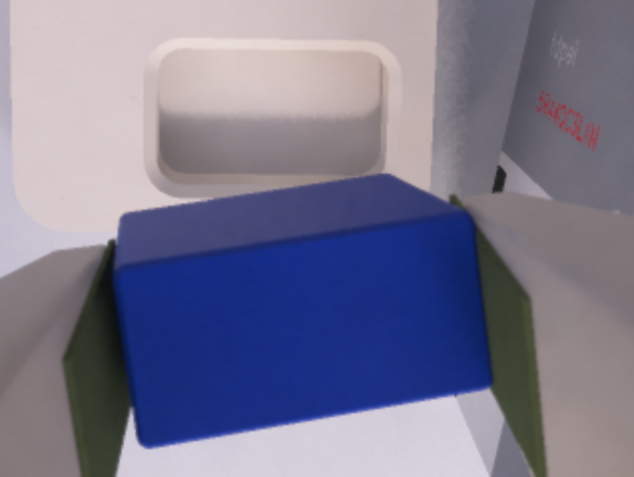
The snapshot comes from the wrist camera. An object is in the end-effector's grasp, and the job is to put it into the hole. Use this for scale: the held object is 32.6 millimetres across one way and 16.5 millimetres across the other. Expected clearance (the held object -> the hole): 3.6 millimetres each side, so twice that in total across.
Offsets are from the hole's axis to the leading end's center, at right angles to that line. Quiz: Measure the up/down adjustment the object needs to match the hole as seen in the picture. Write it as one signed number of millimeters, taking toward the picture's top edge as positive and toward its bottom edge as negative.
+5 mm

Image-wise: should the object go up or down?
Up

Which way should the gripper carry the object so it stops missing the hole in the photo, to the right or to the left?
It should carry it to the right.

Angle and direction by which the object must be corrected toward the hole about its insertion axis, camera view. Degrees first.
8° clockwise

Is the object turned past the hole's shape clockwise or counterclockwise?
counterclockwise

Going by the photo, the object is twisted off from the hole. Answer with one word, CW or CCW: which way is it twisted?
CCW

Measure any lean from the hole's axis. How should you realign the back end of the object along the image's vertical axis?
Tilt it down

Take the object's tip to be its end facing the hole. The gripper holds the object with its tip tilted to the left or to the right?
The tip is tilted to the left.

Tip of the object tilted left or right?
Left
